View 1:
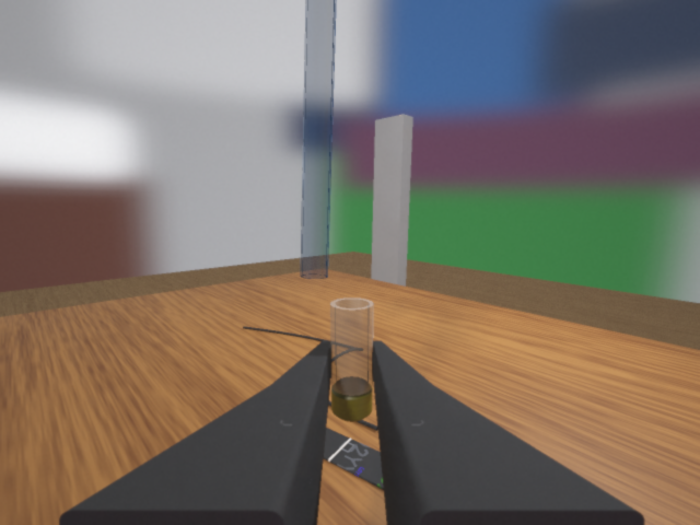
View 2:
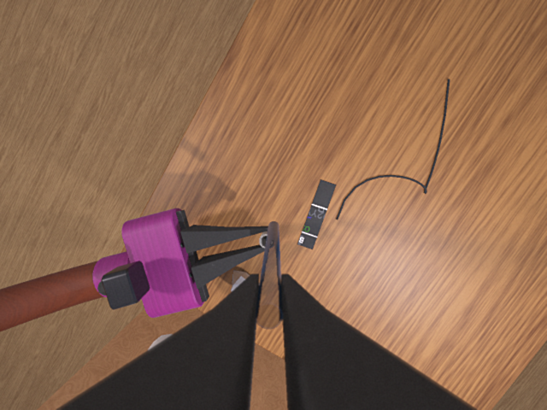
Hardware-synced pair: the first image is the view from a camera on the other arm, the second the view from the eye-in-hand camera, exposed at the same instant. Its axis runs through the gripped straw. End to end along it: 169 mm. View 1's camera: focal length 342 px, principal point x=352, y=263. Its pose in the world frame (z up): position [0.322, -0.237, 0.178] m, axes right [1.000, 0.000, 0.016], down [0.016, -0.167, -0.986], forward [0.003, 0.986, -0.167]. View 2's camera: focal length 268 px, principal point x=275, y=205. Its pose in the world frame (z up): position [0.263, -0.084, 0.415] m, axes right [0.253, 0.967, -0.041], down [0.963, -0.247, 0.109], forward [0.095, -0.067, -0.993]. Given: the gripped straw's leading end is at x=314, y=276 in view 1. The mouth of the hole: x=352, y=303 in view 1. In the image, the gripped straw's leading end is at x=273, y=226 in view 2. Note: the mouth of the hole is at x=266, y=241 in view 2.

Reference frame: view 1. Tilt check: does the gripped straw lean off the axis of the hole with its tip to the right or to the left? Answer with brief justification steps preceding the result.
Tip at x=314, y=276
50 mm back along its center line: x=317, y=141
If it were straight, that would be at x=311, y=141
The difference has a component of 5.7 px to the right
At about 2.76 px/mm, that's 5.7 / 2.76 = 2.1 mm
Its rear end leans asin(2.1 / 50) = 2° that way, so its tip points to the left
Answer: Left
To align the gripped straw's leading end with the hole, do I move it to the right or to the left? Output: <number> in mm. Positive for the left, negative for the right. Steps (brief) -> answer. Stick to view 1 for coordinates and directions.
Tip at x=314, y=276, hole at x=352, y=303
Gap along the axis ≈ 7.3 mm
Pushed straight in, it lands at x=314, y=294
Its miss has a component of 37.4 px to the left
Scale that way ≈ 2.69 px/mm
Offset = 37.4 / 2.69 = 13.9 mm
Answer: -13.9
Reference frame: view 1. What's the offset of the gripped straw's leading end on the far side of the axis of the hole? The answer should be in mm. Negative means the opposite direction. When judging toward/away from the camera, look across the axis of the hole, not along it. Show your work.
View 1: tip at x=314, y=276, hole at x=352, y=303
View 2: tip at x=273, y=226, hole at x=266, y=241
Let g be the gap along the axis, d the offset away from view 1's camera, and s the offset to the right in view 1
s ≈ -13.9 mm
In view 1 it looks 10.3 mm out along the axis: 0.96 g + 0.28 d + 0.02 s = 10.3
In view 2 it looks 2.1 mm across the axis (right is positive): 0.81 d + 0.59 s = 2.1
Solving: g = 7.3 mm, d = 12.7 mm
Answer: 12.7
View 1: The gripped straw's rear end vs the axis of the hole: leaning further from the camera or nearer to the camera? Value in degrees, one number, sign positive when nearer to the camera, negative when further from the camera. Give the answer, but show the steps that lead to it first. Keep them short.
Tip at x=314, y=276
50 mm back along its center line: x=317, y=141
If it were straight, that would be at x=311, y=141
The difference has a component of 0.6 px further from the camera
At about 0.53 px/mm, that's 0.6 / 0.53 = 1.1 mm
Its rear end leans asin(1.1 / 50) = 1° that way, so its tip points nearer to the camera
Answer: -1
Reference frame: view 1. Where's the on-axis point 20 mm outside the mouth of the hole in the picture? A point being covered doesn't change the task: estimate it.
x=352, y=247
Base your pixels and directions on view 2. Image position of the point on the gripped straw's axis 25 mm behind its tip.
x=273, y=231
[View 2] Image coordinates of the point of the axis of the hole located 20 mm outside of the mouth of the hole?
x=265, y=246
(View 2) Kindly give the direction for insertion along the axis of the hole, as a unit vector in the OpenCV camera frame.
[0.04, -0.09, 0.99]
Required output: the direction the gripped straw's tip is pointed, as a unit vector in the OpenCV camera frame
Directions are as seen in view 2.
[0.01, -0.13, 0.99]
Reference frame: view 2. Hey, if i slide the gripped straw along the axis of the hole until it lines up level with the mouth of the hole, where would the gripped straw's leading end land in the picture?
x=274, y=225
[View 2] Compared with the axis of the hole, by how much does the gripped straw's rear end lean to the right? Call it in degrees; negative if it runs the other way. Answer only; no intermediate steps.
2
